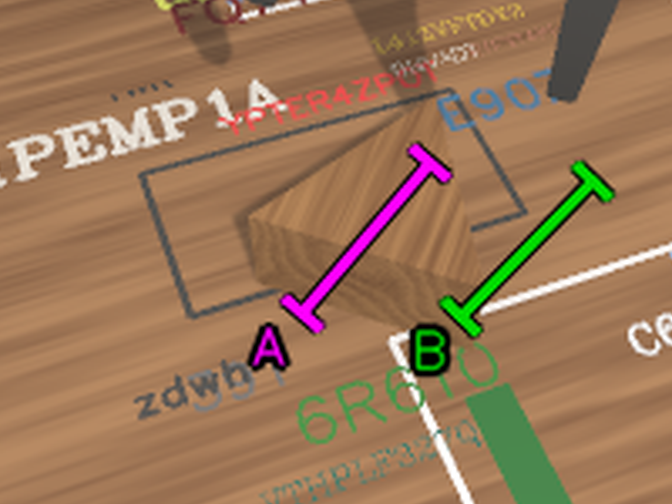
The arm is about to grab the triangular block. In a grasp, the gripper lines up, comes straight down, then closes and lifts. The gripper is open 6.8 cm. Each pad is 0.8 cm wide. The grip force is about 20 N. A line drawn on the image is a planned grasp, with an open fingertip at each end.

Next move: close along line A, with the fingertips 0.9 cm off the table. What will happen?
A finger hits the triangular block on the way in.
